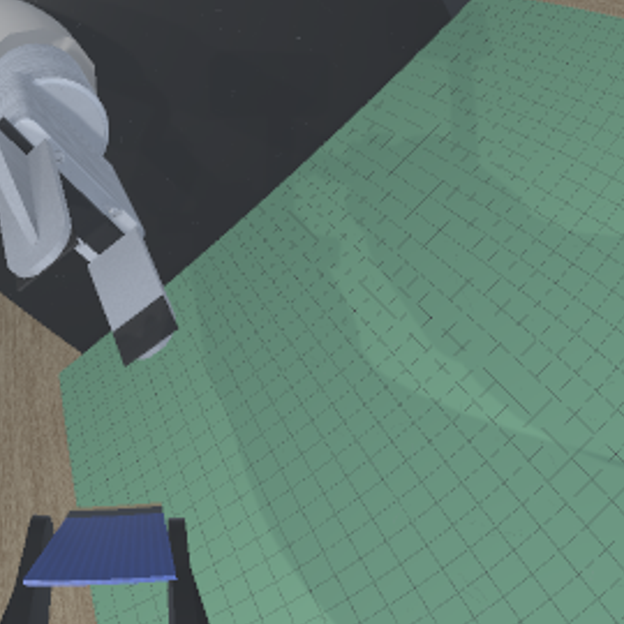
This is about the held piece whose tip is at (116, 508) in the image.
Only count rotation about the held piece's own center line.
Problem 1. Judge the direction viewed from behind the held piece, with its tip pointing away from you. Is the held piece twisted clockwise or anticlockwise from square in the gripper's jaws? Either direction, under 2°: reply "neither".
anticlockwise
